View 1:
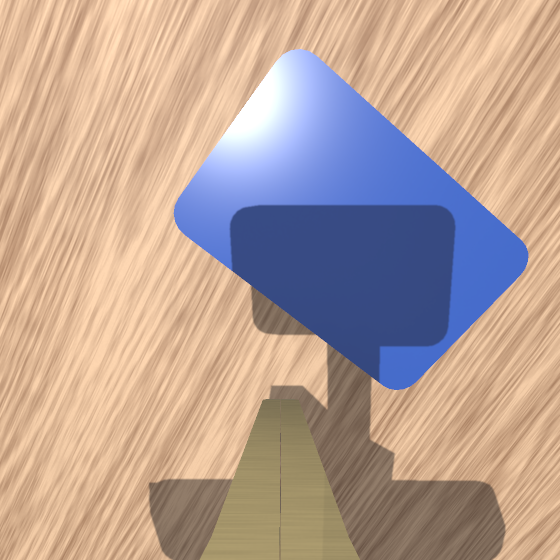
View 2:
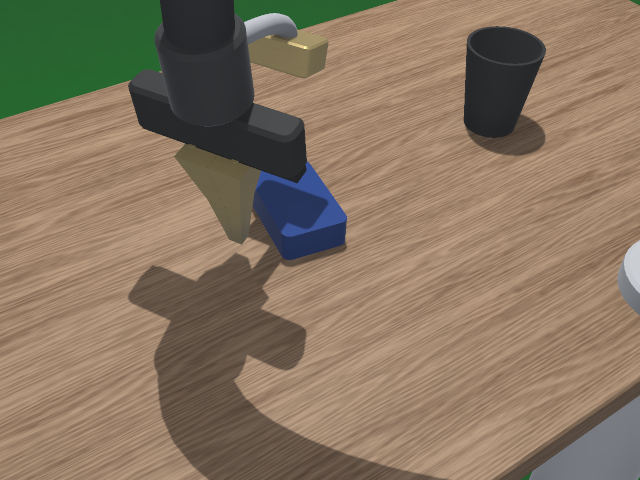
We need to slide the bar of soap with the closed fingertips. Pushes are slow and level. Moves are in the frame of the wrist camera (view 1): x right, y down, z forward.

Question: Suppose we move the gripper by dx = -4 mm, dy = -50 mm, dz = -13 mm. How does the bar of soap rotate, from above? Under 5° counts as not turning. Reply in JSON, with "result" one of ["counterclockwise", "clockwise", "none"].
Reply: {"result": "clockwise"}

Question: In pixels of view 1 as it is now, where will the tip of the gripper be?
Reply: (268, 252)

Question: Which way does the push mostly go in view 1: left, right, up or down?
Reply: up

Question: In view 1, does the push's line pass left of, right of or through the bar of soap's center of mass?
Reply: Left of it

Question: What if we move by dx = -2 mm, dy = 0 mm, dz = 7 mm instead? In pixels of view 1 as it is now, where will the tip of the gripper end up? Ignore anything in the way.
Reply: (274, 401)

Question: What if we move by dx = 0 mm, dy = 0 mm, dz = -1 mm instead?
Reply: (280, 409)

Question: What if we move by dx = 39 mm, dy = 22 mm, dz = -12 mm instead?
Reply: (412, 497)
